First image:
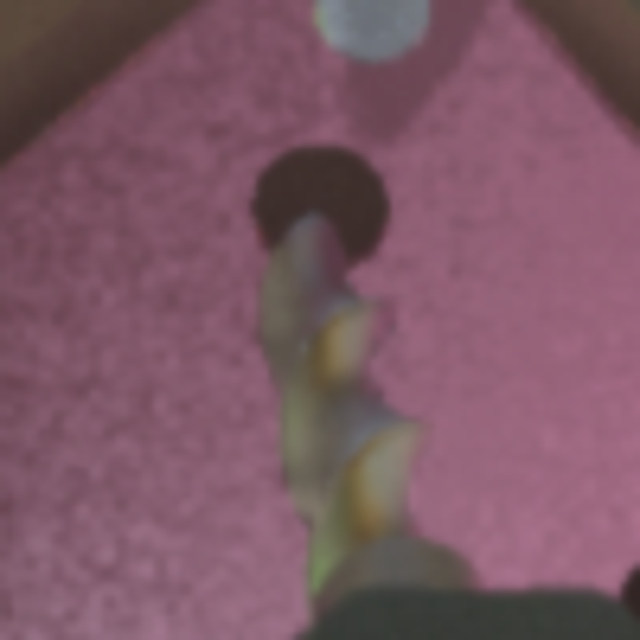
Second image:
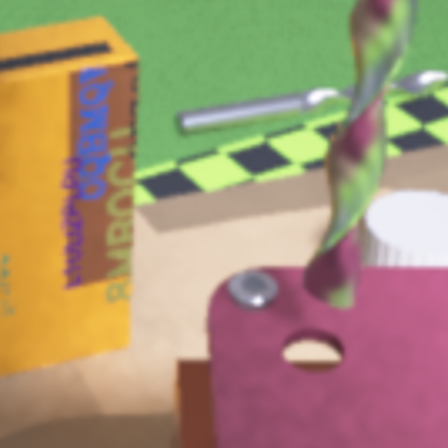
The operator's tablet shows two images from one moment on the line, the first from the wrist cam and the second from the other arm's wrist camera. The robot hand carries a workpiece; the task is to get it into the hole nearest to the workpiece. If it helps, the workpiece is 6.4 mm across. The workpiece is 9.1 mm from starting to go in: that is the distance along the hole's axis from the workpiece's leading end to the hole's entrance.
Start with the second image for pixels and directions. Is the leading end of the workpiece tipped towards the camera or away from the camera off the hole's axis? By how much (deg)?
towards, 5°
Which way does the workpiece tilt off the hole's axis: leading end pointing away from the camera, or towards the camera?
towards
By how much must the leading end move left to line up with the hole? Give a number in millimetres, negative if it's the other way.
1
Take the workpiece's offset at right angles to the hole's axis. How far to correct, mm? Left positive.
1 mm
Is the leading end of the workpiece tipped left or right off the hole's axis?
left
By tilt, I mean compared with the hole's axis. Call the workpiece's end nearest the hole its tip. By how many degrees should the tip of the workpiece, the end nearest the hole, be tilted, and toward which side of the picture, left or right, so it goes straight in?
2° to the right
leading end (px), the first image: [317, 277]
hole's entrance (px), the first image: [320, 210]
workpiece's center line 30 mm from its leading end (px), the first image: [371, 498]
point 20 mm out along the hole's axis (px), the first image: [311, 336]
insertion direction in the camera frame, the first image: [-0.03, -0.18, 0.98]
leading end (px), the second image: [328, 295]
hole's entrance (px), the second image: [313, 350]
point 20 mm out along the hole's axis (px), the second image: [334, 217]
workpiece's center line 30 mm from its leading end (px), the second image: [374, 59]
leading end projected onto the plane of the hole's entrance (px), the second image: [318, 352]
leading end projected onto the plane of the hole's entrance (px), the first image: [321, 223]
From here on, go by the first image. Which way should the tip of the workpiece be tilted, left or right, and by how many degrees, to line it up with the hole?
Right, 5 degrees
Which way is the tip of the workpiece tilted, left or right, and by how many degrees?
Left, 5 degrees
